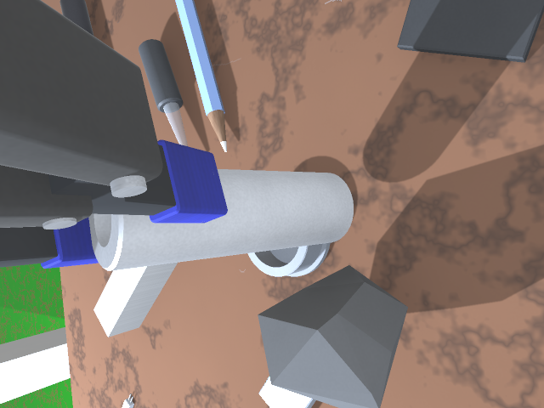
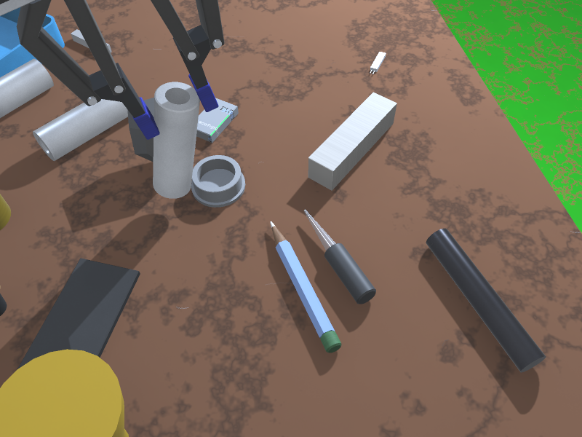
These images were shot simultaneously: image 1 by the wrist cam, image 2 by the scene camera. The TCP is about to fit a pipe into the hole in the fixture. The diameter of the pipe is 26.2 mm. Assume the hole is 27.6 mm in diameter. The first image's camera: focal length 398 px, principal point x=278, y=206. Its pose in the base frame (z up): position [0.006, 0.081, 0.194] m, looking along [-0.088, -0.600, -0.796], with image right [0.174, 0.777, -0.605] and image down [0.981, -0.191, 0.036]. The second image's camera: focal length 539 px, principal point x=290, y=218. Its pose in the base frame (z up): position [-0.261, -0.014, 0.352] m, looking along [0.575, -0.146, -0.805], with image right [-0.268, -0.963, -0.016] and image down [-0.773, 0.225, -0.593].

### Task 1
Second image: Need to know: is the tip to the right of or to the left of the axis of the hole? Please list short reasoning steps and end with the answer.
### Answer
Tip at x=172, y=183, hole at x=216, y=172
Gap along the axis ≈ 5.6 mm
Pushed straight in, it lands at x=173, y=189
Its miss has a component of 45.0 px to the left
Scale that way ≈ 1.42 px/mm
Offset = 45.0 / 1.42 = 31.7 mm
So: Left
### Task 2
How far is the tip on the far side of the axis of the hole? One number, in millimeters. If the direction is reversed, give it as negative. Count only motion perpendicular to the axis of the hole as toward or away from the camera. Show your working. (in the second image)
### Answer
The second image: tip at x=172, y=183, hole at x=216, y=172
The first image: tip at x=326, y=207, hole at x=273, y=235
Let g be the gap along the axis, d the offset away from the second image's camera, and s the offset to the right in the second image
s ≈ -31.7 mm
In the second image it looks -2.0 mm out along the axis: 0.67 g + 0.74 d + 0.04 s = -2.0
In the first image it looks -7.3 mm across the axis (down is positive): 1.0 d + 0.04 s = -7.3
Solving: g = 5.6 mm, d = -6.0 mm
So: -6.0
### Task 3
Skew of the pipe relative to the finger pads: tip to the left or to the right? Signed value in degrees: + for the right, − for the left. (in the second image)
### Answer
-24
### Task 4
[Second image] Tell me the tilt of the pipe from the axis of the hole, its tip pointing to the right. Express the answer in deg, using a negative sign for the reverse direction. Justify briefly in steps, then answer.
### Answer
Tip at x=172, y=183
50 mm back along its center line: x=175, y=132
If it were straight, that would be at x=156, y=132
The difference has a component of 18.0 px to the right
At about 1.63 px/mm, that's 18.0 / 1.63 = 11.0 mm
Its back end leans asin(11.0 / 50) = 13° that way, so its tip points to the left
So: -13
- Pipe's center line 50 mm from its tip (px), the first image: x=208, y=213
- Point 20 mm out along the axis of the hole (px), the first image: x=242, y=240
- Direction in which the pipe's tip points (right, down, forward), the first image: [0.77, -0.03, 0.64]
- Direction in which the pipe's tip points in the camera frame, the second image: [-0.21, 0.59, 0.78]
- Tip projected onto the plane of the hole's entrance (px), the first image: x=333, y=207
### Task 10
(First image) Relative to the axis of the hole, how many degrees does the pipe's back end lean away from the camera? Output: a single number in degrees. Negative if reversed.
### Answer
13
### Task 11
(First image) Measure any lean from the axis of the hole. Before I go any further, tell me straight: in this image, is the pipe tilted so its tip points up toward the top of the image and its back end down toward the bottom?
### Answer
No
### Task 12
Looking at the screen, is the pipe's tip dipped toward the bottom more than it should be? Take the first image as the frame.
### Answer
Yes
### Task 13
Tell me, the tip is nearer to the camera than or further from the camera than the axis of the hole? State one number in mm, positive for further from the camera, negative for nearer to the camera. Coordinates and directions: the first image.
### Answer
-31.1
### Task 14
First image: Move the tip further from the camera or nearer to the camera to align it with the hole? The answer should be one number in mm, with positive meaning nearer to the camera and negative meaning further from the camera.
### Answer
-31.1
